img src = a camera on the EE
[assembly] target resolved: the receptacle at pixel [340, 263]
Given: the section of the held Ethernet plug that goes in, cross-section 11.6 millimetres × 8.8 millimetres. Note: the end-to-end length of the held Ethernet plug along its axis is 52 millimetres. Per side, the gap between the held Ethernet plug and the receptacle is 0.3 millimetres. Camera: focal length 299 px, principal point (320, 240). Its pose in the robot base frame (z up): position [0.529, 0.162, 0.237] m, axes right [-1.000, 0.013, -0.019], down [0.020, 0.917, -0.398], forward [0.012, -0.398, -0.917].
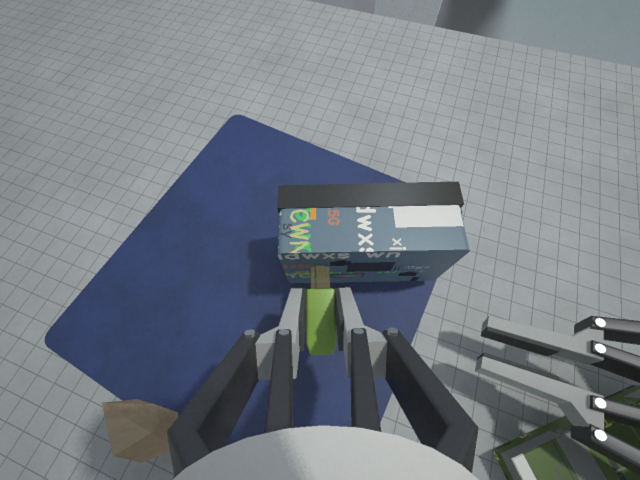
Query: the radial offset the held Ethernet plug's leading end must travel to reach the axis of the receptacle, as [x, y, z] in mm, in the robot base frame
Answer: [-13.1, 0.0, 1.2]

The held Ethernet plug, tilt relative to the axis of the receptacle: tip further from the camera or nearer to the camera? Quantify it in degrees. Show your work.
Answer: If it were straight, the held Ethernet plug would be seen about 72° from end-on
It's seen about 74° from end-on
Its rear end leans 74 - 72 = 2° further from the camera, so its tip points nearer to the camera
=> 2° nearer

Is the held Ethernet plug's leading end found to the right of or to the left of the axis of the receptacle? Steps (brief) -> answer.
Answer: Tip at (320, 267), receptacle at (340, 263)
Gap along the axis ≈ 2.2 mm
Pushed straight in, it lands at (320, 264)
Its miss has a component of 20.3 px to the left
Scale that way ≈ 1.55 px/mm
Offset = 20.3 / 1.55 = 13.1 mm
=> left

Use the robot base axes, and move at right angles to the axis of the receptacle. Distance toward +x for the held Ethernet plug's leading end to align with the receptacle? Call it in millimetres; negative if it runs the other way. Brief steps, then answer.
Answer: Move to the right ≈ 13.1 mm, along [-1.00, 0.00, 0.02]
Move further from the camera ≈ -1.0 mm, along [-0.02, 0.00, -1.00]
x: 13.1 × -1.0 + -1.0 × -0.02 = -13.1 mm
=> -13.1

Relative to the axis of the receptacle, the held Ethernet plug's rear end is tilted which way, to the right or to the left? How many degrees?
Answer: 0°

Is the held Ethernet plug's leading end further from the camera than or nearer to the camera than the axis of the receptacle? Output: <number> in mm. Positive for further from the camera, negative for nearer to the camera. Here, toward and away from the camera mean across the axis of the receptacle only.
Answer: +1.0

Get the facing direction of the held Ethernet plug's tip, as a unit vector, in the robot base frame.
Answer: [0.00, -1.00, 0.03]

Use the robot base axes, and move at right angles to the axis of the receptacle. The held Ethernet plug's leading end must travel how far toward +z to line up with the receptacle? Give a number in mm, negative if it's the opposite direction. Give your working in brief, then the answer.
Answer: Move to the right ≈ 13.1 mm, along [-1.00, 0.00, 0.02]
Move further from the camera ≈ -1.0 mm, along [-0.02, 0.00, -1.00]
z: 13.1 × 0.02 + -1.0 × -1.0 = 1.3 mm
=> +1.3
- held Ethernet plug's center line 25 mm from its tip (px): (320, 307)
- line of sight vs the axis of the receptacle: 71°
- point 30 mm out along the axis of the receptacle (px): (342, 310)
